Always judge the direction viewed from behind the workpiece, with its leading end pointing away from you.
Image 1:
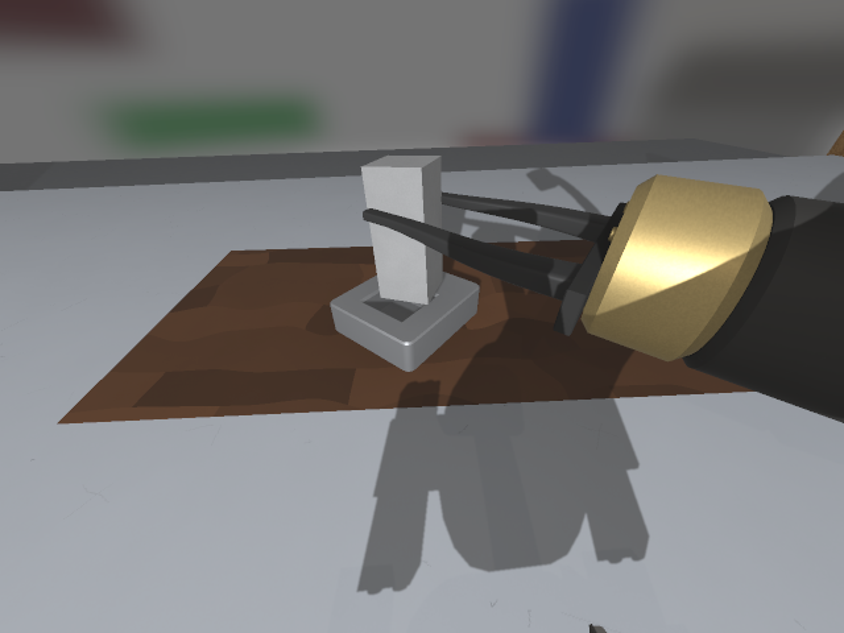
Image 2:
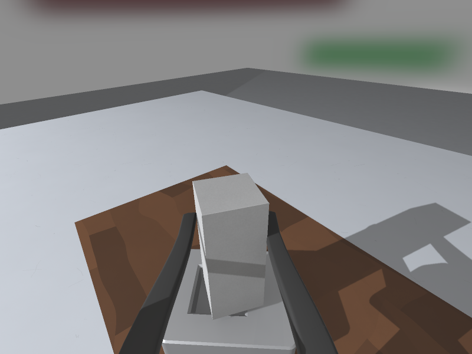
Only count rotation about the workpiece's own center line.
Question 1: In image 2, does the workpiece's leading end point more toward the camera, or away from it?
Away
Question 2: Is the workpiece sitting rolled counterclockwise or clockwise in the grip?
Counterclockwise
